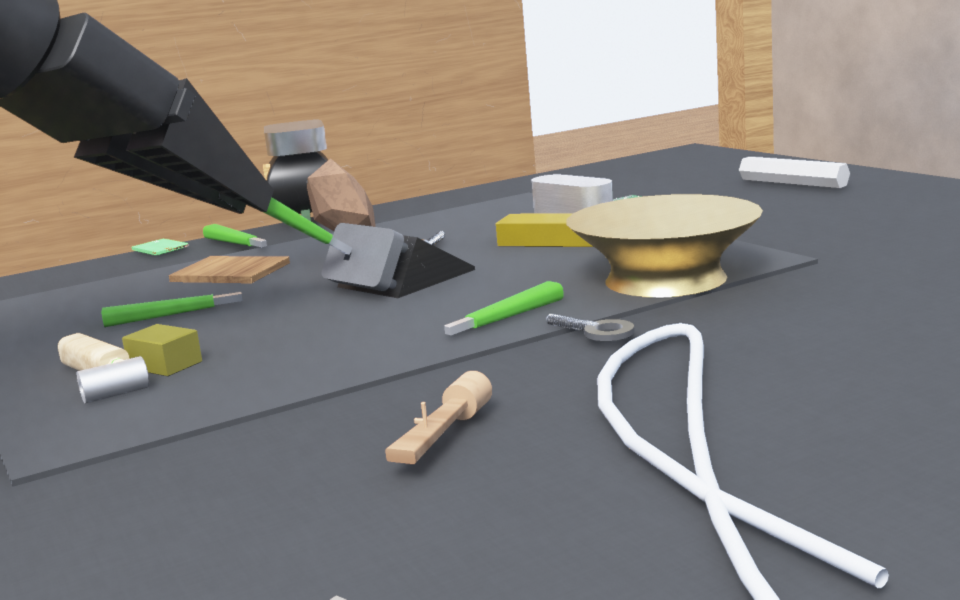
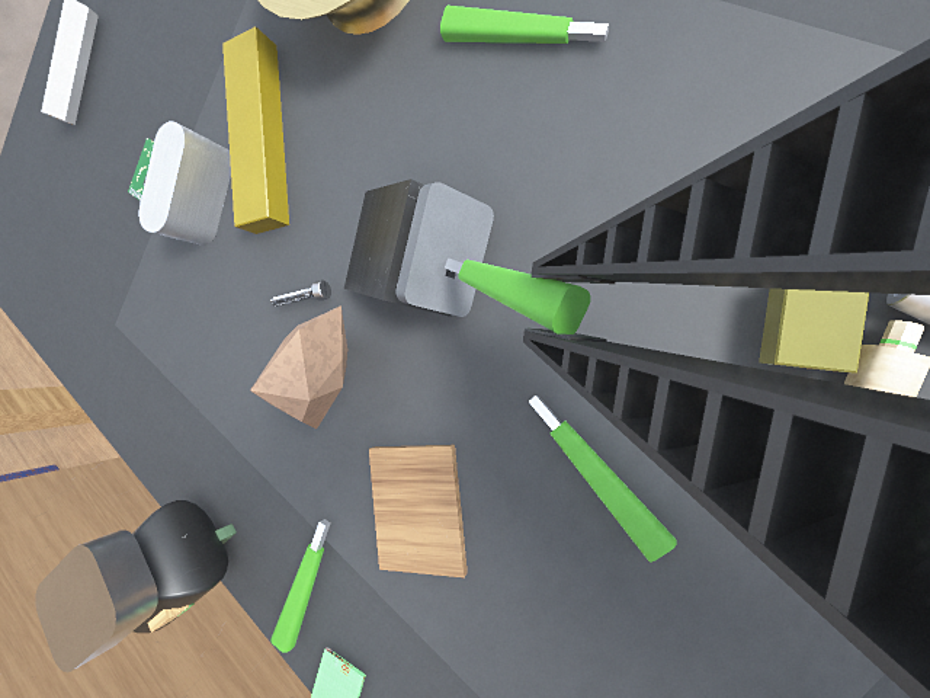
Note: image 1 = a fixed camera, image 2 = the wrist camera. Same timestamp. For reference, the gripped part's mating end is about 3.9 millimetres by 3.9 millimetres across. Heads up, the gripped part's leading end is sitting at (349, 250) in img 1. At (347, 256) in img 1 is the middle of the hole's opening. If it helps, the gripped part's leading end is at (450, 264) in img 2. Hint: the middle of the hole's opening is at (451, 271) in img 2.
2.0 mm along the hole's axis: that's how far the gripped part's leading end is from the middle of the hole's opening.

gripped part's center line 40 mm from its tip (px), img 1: (288, 216)
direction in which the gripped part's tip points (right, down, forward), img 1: [0.68, 0.40, 0.61]
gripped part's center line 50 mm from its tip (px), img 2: (524, 293)
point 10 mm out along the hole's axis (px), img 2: (465, 273)
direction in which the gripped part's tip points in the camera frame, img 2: [-0.44, -0.33, 0.83]
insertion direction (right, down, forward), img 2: [-0.57, -0.21, 0.80]
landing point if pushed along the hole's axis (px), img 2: (447, 264)
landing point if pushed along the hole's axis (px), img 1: (351, 252)

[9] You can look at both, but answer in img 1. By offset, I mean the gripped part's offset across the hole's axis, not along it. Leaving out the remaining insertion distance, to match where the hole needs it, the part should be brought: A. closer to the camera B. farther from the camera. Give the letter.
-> B

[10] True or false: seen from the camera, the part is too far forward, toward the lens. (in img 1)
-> True

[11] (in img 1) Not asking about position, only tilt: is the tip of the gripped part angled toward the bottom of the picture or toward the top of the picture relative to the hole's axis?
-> down

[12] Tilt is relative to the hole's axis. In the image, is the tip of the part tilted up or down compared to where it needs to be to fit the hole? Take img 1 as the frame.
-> down

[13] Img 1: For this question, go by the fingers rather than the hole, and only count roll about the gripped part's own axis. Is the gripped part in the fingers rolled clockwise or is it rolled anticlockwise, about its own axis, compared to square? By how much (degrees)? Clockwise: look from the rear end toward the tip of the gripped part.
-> Hard to tell from this view: probably between 34° clockwise and 0°. I'd look again from closer, or from another side.

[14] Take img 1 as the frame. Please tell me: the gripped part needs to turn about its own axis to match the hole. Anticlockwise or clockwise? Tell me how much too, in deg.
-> Can't tell exactly from this view: probably between 20° clockwise and 14° anticlockwise. A closer look or another angle would help.

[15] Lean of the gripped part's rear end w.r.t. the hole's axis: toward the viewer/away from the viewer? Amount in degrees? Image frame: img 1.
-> away, 9°

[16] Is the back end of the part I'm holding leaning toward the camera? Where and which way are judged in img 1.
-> No.
